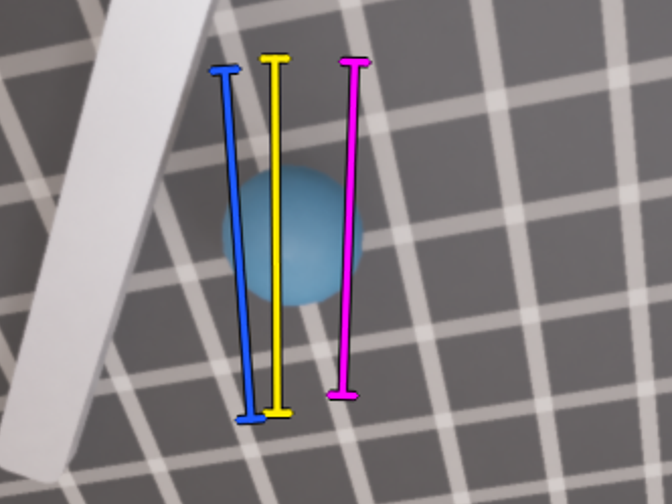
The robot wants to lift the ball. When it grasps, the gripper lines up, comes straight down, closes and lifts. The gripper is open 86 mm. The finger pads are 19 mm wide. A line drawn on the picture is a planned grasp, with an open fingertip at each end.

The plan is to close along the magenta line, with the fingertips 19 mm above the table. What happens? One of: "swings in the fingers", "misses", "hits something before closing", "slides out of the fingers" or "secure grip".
secure grip
